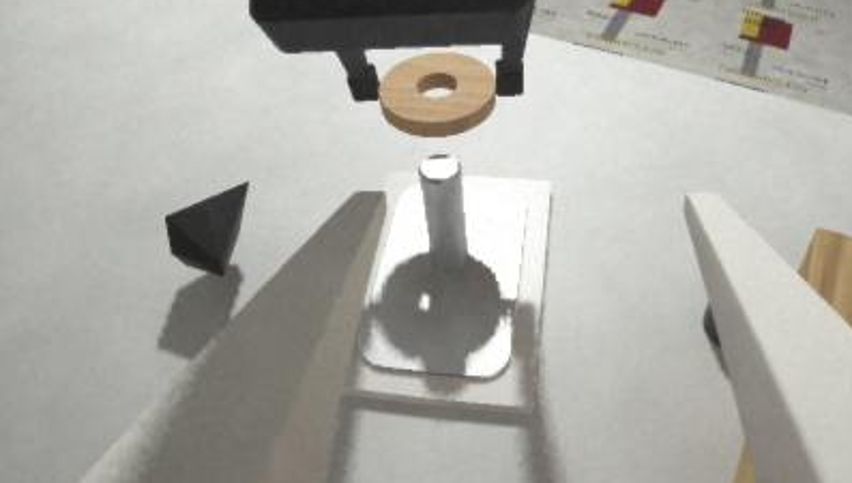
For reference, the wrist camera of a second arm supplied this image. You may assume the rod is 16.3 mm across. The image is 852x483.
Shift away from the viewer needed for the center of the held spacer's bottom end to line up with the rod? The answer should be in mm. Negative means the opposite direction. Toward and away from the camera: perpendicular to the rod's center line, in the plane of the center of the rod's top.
-37.4
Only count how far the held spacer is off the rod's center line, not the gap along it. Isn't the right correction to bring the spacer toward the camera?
Yes
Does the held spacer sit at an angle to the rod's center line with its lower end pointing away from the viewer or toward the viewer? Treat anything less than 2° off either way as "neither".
neither
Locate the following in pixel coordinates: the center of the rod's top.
(439, 166)
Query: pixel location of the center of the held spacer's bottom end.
(438, 100)
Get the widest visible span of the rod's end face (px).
36 px
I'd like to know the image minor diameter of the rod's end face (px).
24 px
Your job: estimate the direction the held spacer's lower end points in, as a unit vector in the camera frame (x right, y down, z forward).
[0.00, 0.79, 0.61]
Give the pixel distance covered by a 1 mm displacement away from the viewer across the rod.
1.8
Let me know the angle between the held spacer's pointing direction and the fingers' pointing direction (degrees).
21°
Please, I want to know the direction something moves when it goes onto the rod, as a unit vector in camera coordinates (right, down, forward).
[0.00, 0.79, 0.61]
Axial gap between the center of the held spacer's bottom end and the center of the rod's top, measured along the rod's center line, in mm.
2.2 mm
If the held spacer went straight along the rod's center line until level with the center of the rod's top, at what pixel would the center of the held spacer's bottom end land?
(438, 104)
